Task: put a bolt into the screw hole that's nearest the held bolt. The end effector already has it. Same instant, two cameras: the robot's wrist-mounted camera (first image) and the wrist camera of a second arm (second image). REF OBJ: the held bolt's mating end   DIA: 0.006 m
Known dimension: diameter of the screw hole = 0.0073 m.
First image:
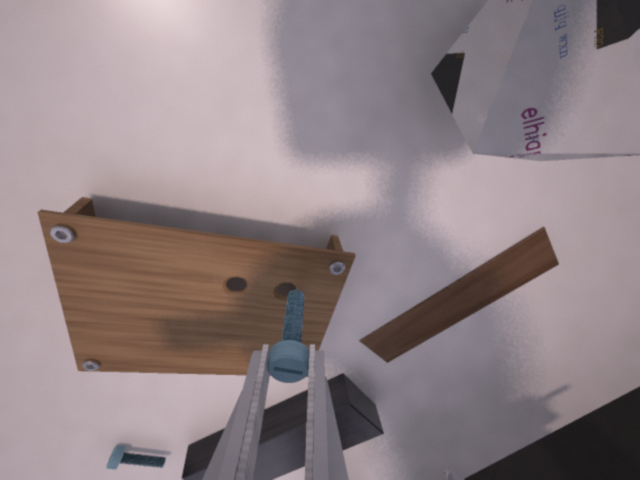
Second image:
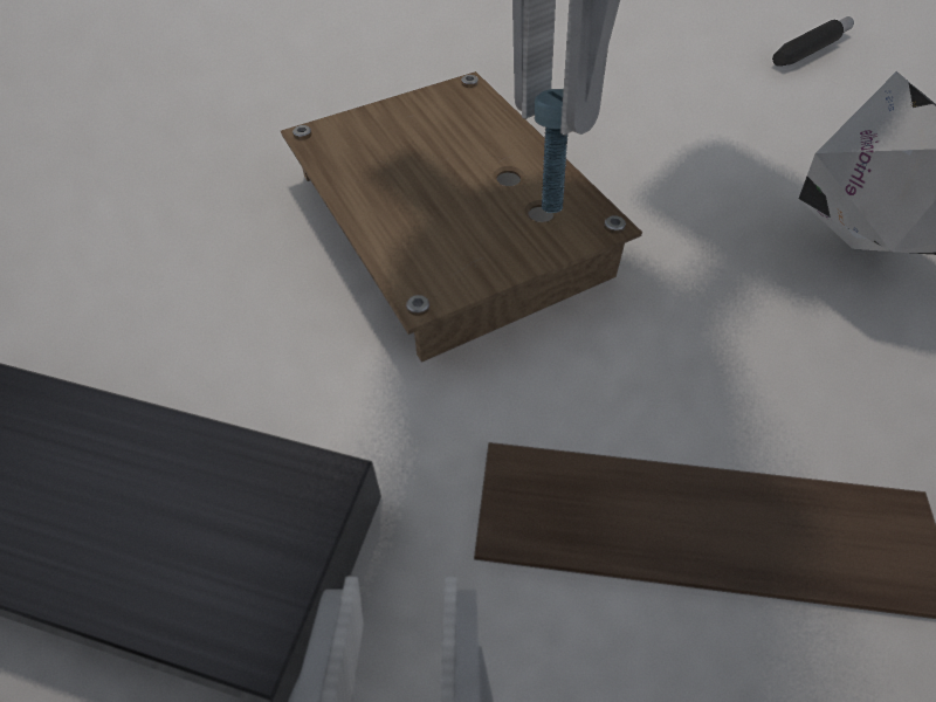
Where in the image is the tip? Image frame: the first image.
(296, 295)

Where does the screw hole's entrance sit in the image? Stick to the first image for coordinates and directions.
(286, 291)

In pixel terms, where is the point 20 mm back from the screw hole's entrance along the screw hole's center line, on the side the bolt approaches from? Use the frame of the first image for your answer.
(289, 335)

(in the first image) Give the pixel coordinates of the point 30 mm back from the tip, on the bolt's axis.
(288, 367)

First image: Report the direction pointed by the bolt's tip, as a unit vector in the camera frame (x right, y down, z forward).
[0.00, -0.49, 0.87]

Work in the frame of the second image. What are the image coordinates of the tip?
(552, 207)

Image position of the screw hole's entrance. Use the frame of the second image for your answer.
(541, 211)

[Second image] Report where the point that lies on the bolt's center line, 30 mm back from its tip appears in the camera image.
(558, 101)

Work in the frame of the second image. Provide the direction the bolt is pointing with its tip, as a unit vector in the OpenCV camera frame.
[0.04, 0.71, 0.70]

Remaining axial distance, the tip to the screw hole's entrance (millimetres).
3.1 mm

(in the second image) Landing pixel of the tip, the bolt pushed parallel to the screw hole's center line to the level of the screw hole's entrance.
(551, 216)

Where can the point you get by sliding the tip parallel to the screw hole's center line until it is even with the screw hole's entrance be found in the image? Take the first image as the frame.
(295, 289)

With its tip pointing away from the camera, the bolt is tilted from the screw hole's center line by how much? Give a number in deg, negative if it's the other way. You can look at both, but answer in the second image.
-8.3

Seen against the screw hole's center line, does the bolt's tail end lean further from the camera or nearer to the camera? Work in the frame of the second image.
further

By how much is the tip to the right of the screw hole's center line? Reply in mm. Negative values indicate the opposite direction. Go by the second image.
2.9

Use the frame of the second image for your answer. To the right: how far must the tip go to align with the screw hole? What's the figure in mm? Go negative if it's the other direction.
-2.9

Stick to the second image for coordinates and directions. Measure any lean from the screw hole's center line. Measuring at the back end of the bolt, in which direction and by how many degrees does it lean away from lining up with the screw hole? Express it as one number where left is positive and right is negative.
+3.5°

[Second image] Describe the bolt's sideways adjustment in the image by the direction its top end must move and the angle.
Right, 3.5°

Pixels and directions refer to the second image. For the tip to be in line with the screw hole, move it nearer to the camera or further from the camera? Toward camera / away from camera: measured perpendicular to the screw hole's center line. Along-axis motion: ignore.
further

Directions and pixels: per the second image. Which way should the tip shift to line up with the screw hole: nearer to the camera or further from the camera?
further

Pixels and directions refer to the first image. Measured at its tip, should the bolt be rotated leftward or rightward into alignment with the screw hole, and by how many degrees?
Leftward, 7.8°
